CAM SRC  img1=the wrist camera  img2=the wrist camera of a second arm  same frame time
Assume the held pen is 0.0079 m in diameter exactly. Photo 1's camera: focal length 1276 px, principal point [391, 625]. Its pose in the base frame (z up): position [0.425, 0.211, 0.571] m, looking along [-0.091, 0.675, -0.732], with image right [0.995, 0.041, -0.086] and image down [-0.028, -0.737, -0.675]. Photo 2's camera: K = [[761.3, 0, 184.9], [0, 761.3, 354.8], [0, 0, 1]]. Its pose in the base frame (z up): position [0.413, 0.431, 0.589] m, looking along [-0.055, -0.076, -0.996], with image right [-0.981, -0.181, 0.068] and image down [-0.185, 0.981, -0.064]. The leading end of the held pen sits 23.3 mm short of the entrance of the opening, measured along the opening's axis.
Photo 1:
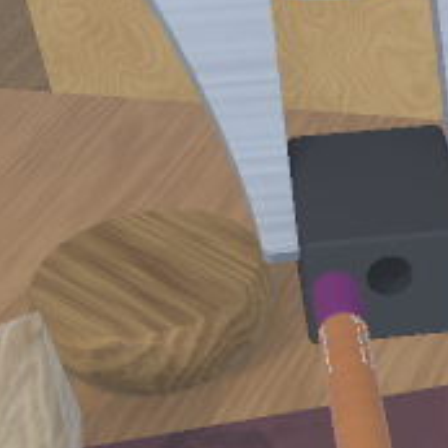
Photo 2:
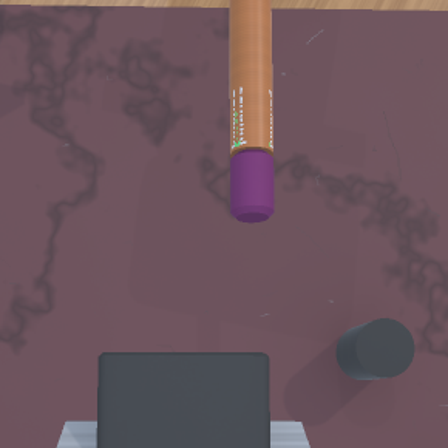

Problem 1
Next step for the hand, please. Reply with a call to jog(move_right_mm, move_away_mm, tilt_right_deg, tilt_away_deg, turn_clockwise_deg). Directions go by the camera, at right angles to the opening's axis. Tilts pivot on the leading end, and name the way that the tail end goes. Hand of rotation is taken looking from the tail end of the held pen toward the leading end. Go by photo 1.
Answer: jog(9.8, 17.3, 0, 0, 0)
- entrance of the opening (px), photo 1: [389, 276]
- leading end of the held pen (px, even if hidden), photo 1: [334, 288]
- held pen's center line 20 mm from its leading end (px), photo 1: [349, 366]
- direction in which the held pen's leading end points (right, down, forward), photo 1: [-0.14, -0.77, 0.62]
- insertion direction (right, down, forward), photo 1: [-0.14, -0.77, 0.62]
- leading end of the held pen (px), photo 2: [252, 217]
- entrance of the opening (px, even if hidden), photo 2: [184, 357]
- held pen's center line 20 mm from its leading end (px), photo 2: [251, 113]
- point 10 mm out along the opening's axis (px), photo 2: [184, 307]
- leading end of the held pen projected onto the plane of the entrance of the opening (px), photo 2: [253, 345]
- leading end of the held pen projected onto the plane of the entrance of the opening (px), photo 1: [320, 207]
